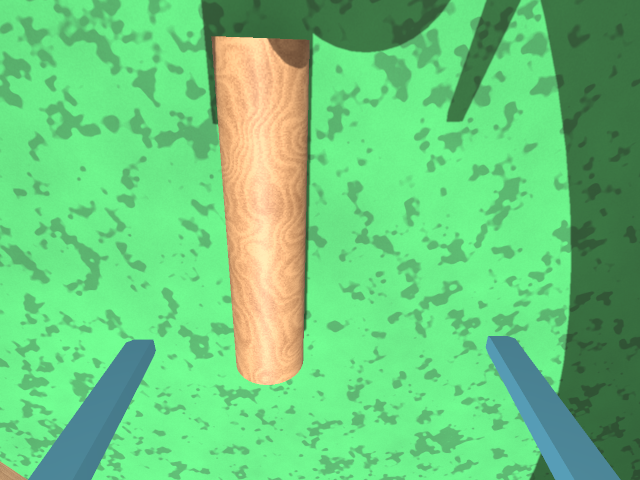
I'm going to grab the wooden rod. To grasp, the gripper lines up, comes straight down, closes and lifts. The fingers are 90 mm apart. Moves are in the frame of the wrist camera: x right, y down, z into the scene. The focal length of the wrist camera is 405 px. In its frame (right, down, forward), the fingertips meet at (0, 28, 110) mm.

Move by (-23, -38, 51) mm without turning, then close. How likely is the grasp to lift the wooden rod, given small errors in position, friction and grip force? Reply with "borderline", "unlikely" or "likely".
unlikely
